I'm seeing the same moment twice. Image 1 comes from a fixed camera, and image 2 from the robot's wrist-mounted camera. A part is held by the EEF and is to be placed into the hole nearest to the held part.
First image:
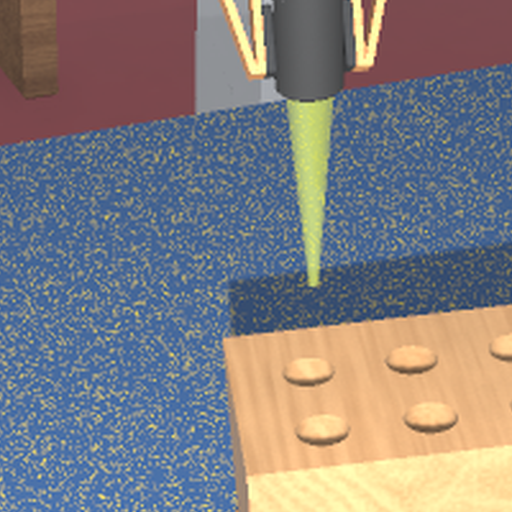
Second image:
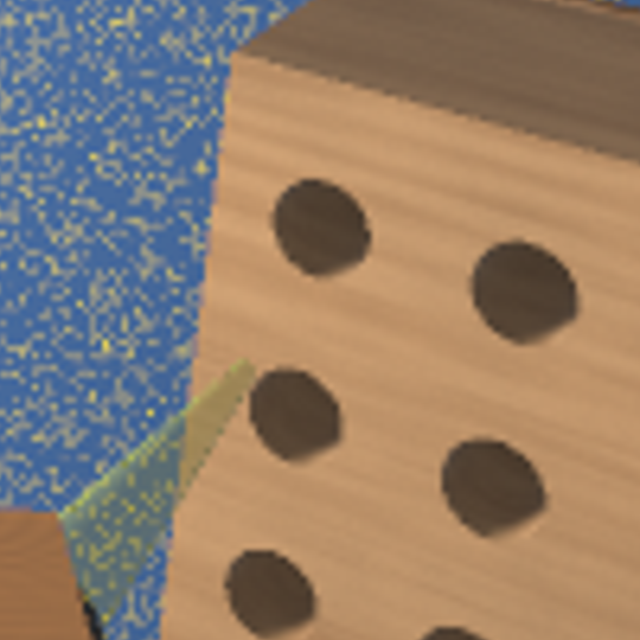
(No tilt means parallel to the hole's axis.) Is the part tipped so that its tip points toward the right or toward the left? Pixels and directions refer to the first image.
Its tip points toward the left.

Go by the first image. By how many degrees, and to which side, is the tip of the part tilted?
2° to the left

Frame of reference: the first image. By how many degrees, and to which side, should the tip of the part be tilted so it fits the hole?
2° to the right

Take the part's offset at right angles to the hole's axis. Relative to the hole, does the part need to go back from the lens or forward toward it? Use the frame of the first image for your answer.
Forward toward the lens, 6 mm.
